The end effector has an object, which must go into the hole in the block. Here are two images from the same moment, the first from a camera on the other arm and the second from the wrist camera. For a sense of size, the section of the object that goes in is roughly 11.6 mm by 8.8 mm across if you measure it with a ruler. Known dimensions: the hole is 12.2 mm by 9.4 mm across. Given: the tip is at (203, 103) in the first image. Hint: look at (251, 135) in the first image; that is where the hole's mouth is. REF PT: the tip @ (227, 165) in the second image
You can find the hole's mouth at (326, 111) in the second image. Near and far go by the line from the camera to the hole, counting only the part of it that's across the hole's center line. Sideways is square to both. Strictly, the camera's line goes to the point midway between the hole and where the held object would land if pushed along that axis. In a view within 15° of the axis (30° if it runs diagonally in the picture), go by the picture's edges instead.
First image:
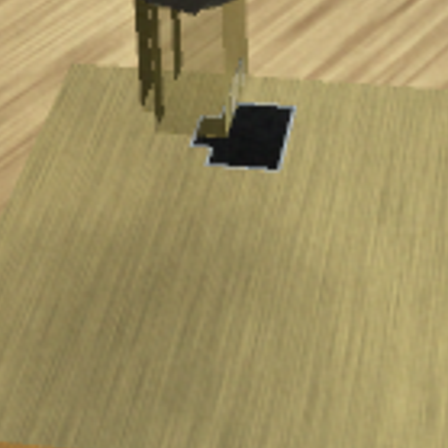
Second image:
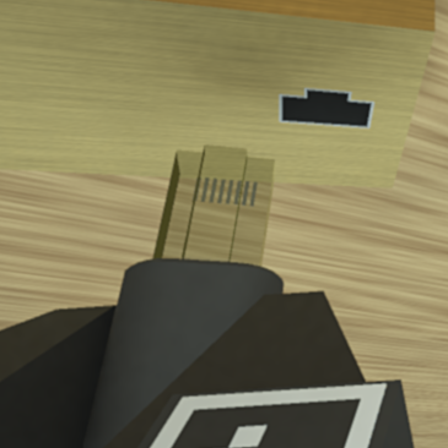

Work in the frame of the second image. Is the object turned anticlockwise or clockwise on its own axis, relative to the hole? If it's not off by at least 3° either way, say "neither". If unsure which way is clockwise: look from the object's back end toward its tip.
neither

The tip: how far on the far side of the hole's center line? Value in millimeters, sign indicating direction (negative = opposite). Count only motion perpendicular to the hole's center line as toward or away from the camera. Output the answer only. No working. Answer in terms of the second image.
-2.3

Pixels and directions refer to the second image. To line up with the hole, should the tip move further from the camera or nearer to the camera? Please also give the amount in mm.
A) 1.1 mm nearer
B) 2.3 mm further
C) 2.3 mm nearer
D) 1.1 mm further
B

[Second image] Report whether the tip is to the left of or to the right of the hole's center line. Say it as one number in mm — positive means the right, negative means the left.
-11.9

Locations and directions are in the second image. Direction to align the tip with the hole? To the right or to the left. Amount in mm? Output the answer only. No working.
11.9 mm right

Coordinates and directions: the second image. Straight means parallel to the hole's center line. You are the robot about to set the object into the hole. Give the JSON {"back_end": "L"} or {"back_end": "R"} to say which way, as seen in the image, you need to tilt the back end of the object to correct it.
{"back_end": "R"}

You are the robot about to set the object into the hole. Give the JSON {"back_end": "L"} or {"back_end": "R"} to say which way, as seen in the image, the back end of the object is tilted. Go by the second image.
{"back_end": "L"}
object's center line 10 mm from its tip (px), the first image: (199, 12)
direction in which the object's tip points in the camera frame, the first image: [0.04, 0.76, 0.65]
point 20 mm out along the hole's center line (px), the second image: (316, 241)
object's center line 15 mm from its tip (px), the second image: (207, 275)
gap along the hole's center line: 10.9 mm
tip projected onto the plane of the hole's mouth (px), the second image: (237, 94)
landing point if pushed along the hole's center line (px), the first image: (205, 196)
